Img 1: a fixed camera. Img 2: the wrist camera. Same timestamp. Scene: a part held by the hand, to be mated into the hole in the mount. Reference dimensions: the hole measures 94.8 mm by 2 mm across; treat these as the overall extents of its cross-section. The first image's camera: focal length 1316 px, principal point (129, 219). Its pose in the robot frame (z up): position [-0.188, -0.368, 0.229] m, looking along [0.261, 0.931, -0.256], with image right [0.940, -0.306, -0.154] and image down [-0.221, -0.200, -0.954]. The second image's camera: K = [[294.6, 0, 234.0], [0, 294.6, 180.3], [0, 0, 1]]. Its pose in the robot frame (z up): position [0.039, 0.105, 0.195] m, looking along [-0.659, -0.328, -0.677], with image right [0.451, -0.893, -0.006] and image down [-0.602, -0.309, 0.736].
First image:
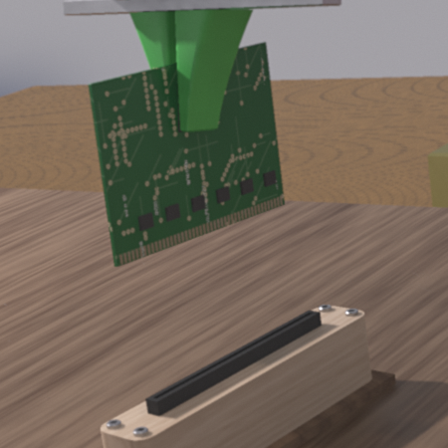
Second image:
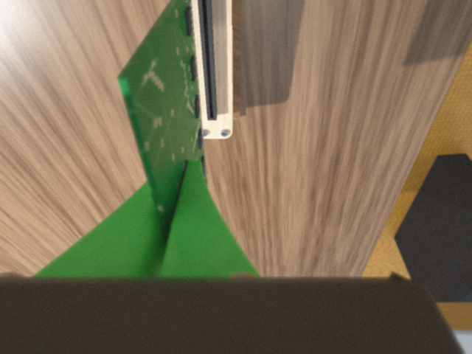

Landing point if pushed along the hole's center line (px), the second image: (208, 58)
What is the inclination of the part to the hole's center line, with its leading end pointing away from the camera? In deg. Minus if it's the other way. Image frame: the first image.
-3
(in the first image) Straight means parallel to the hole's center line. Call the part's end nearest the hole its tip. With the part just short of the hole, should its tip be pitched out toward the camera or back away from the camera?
Back away from the camera
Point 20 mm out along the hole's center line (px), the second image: (203, 58)
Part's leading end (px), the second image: (200, 114)
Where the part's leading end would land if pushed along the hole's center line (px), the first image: (223, 361)
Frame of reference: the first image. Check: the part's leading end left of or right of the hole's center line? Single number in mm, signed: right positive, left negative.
-6.0
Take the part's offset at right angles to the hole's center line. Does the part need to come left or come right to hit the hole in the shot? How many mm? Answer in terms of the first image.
Right, 6.0 mm
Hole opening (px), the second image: (206, 40)
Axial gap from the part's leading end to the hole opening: 52.0 mm
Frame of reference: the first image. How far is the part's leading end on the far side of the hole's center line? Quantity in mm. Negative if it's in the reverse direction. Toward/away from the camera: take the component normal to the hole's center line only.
-6.6
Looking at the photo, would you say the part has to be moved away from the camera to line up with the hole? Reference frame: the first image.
Yes
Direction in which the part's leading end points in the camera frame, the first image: [0.14, 0.97, 0.21]
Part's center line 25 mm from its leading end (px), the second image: (192, 153)
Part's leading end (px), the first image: (204, 233)
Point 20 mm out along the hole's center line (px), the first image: (231, 305)
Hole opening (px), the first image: (237, 352)
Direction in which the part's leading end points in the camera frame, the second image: [0.03, -0.70, 0.71]
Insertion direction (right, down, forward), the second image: [0.01, -0.74, 0.68]
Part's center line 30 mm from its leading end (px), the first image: (194, 156)
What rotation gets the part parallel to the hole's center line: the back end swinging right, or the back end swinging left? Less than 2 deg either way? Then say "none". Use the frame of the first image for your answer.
none
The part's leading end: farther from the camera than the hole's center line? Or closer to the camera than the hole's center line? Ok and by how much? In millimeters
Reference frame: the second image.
Farther, 8.6 mm
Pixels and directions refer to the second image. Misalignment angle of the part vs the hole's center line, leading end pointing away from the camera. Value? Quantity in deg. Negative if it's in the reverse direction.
2
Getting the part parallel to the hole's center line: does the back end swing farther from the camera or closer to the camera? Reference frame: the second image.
Farther
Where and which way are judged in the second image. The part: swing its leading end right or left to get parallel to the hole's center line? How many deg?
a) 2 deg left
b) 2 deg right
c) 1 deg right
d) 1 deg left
a
